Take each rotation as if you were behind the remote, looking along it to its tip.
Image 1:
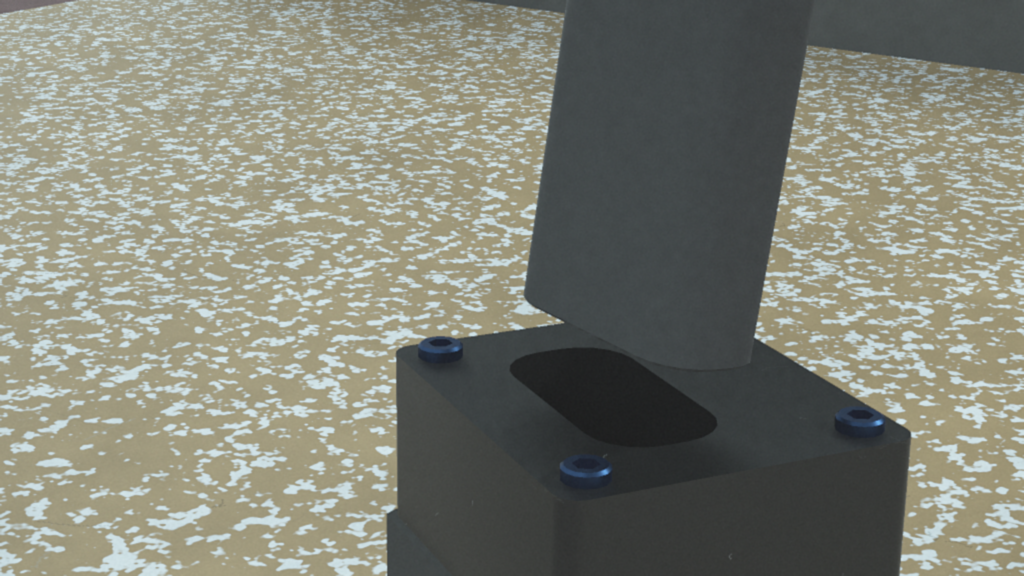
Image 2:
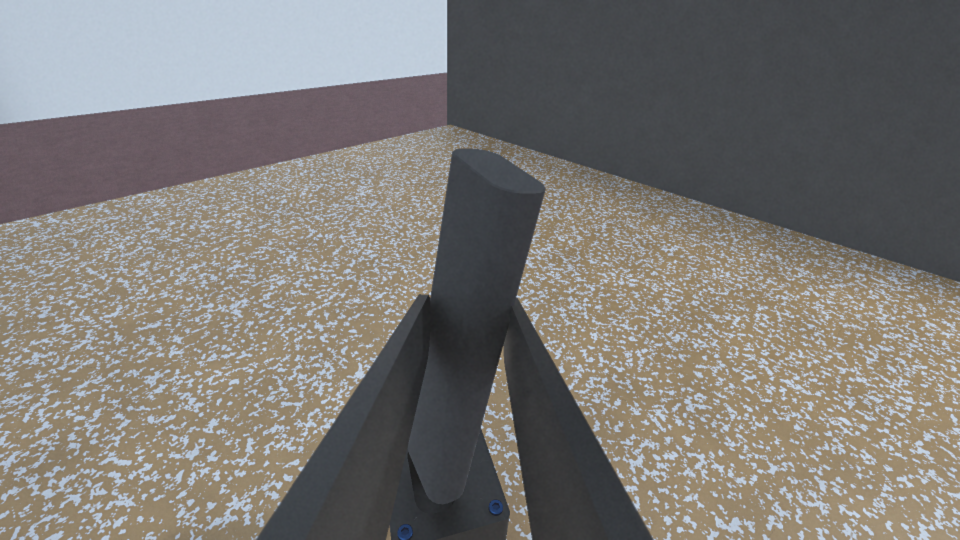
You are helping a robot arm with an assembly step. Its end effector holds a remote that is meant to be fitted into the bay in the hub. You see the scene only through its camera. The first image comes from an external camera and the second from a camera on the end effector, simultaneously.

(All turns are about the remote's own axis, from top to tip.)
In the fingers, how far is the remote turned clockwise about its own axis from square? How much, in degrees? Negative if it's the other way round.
-28

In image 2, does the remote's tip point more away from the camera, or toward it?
Away

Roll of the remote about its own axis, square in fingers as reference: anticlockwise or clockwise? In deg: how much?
28° anticlockwise
